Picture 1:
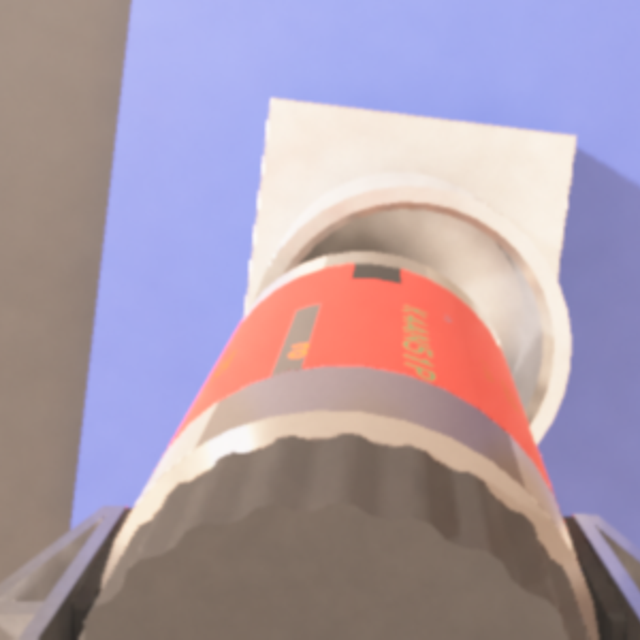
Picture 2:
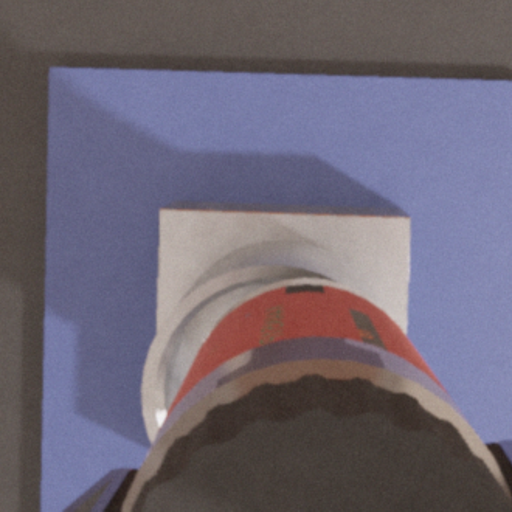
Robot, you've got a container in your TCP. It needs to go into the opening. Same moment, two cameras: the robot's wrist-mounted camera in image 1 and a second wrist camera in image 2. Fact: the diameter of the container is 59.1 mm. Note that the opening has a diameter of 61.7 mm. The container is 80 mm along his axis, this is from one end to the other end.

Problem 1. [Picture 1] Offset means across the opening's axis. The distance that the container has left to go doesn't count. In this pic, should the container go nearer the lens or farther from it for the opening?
Nearer

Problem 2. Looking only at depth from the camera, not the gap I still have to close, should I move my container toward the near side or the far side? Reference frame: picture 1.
Toward the near side.

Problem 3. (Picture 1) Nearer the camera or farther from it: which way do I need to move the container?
Nearer the camera.

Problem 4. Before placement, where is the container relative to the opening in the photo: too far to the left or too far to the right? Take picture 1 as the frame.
It's too far to the left.

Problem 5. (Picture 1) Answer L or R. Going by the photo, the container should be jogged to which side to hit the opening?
R

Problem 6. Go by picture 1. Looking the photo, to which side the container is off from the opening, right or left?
Left

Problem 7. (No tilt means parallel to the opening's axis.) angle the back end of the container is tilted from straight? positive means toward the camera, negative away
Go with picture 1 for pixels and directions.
-4°

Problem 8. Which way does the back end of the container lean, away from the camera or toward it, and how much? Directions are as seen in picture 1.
Away from the camera, 4 degrees.

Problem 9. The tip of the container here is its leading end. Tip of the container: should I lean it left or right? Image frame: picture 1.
Left.

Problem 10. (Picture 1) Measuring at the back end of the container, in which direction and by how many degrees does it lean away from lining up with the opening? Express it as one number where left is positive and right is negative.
+4°
